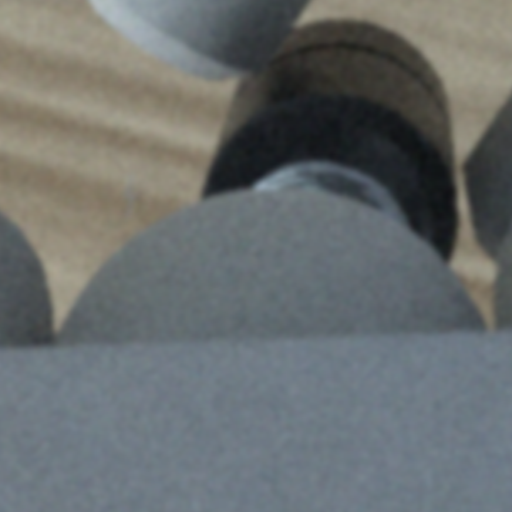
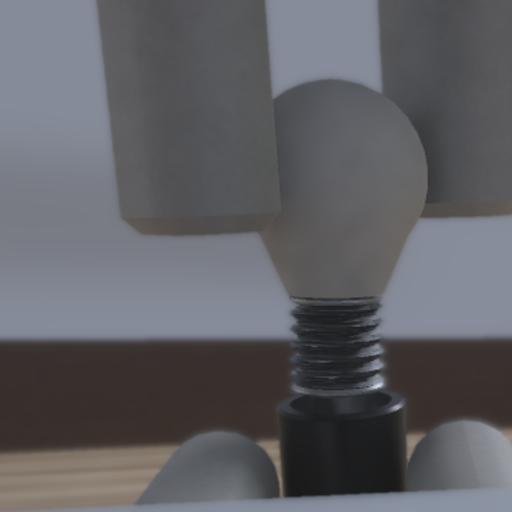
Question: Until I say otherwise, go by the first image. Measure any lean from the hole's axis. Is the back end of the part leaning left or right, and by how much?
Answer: Left, 2.5°
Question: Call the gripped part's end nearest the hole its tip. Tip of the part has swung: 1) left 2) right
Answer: 2
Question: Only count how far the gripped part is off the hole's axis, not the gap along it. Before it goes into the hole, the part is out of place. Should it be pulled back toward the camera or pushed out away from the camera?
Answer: Pulled back
